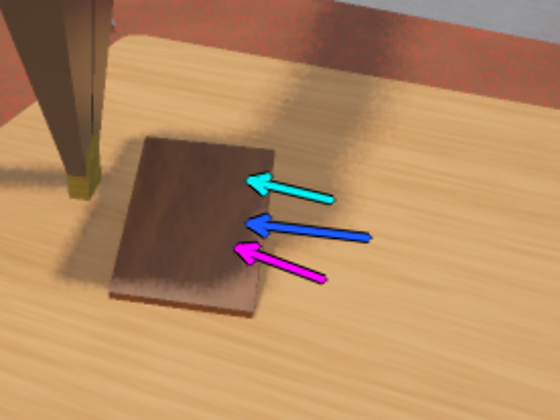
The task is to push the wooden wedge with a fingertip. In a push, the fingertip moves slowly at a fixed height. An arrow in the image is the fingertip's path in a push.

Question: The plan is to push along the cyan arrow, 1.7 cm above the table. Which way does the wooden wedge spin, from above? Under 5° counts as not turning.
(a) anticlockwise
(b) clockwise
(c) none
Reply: a
